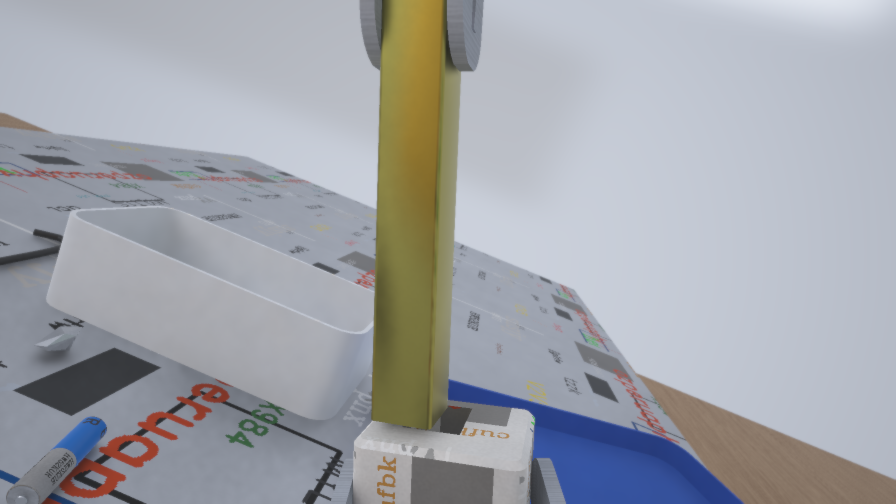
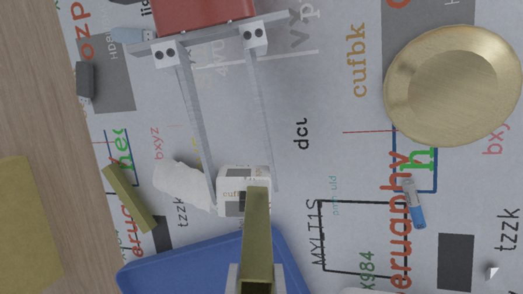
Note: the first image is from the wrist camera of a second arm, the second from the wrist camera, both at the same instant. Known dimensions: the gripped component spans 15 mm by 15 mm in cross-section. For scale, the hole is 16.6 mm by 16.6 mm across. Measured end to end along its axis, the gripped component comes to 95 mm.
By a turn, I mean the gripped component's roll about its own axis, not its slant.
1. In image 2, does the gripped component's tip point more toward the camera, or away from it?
Away
